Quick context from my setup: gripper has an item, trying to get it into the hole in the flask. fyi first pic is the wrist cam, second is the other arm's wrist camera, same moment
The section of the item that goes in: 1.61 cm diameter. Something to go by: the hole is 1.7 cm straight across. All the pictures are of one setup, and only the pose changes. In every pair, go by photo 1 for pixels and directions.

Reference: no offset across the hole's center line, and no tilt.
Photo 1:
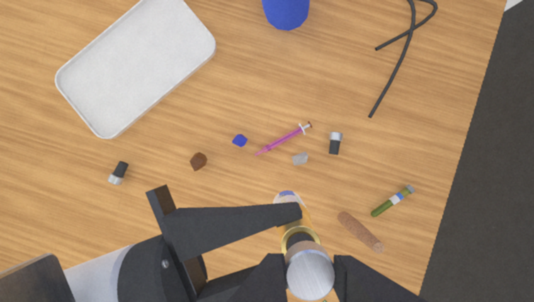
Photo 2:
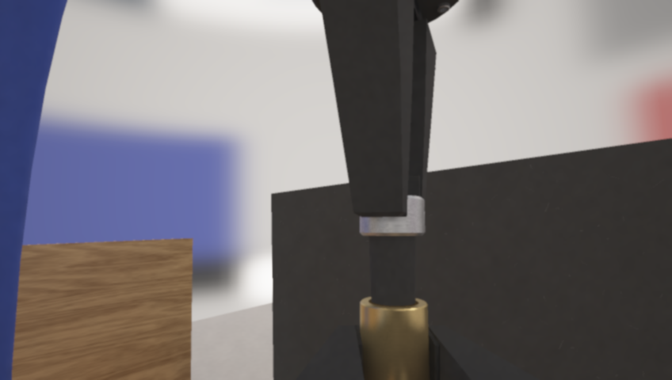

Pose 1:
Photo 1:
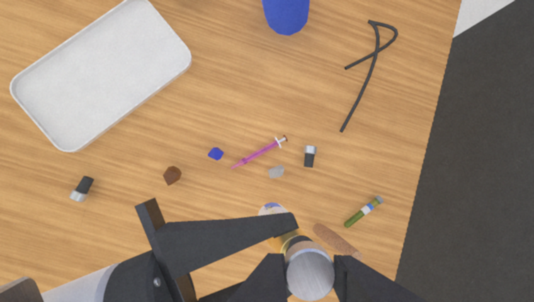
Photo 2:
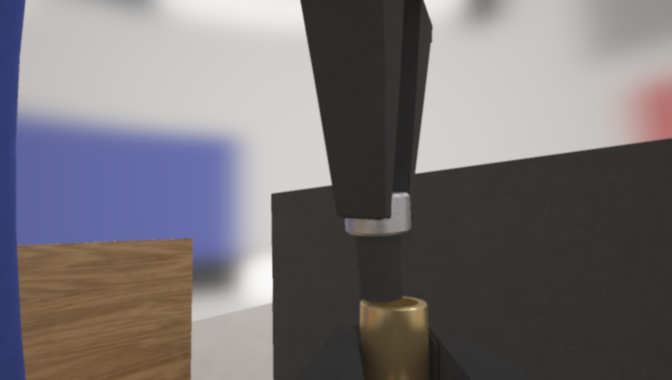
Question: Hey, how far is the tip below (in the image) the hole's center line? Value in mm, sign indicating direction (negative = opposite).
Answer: -4.5
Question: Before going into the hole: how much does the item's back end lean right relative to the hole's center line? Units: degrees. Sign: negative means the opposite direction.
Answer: -8.1
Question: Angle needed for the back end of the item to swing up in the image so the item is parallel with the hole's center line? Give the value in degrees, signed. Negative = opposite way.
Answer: +0.4
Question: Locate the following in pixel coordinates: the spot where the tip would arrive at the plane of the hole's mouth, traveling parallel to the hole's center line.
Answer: [300, 247]

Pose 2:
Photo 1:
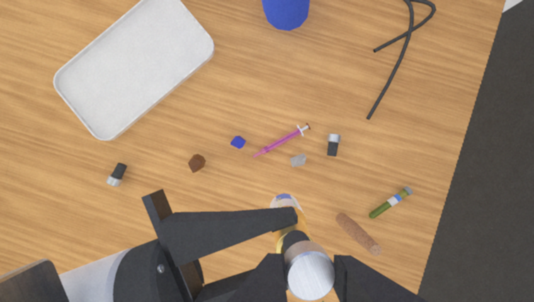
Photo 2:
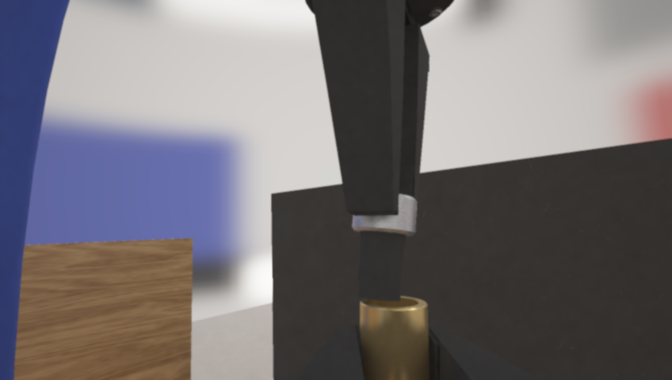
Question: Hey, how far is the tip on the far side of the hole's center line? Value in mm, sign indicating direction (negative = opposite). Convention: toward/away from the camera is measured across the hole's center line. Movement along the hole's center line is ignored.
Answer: -5.0
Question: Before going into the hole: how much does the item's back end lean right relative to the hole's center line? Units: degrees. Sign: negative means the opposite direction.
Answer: +4.0
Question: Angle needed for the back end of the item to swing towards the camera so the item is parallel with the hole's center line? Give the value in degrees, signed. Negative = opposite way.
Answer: +5.0
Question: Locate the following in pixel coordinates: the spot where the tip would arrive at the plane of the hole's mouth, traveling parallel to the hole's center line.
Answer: [295, 242]
